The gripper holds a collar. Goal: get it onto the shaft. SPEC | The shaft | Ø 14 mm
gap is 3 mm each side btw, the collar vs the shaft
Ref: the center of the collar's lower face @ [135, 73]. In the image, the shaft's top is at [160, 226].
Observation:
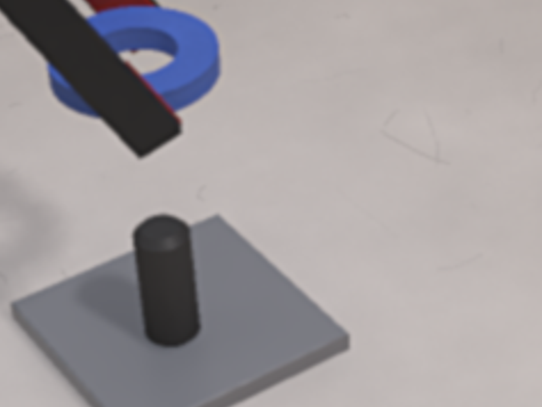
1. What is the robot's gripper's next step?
It's lined up and straight, so push it straight on.
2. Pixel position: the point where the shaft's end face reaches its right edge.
[181, 224]
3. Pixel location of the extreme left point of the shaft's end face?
[139, 229]
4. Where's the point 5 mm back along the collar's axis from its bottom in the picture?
[133, 55]
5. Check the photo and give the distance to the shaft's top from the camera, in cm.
45.7 cm
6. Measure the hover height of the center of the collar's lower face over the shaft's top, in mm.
44 mm
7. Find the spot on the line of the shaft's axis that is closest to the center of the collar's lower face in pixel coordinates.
[141, 70]
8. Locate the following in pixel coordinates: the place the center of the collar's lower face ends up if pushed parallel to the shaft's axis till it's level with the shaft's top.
[154, 230]
